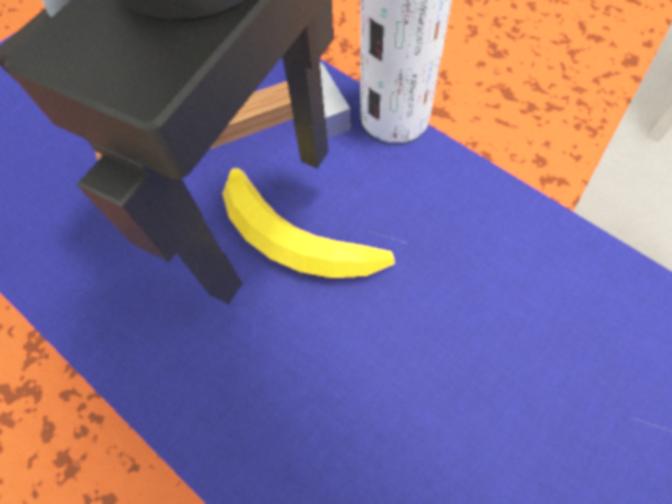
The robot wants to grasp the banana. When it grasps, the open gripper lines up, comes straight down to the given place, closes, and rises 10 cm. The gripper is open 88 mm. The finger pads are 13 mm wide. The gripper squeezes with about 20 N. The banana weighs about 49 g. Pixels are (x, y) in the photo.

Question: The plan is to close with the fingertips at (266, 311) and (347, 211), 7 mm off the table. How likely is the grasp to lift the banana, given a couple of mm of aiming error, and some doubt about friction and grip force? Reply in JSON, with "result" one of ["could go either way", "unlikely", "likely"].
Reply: {"result": "likely"}
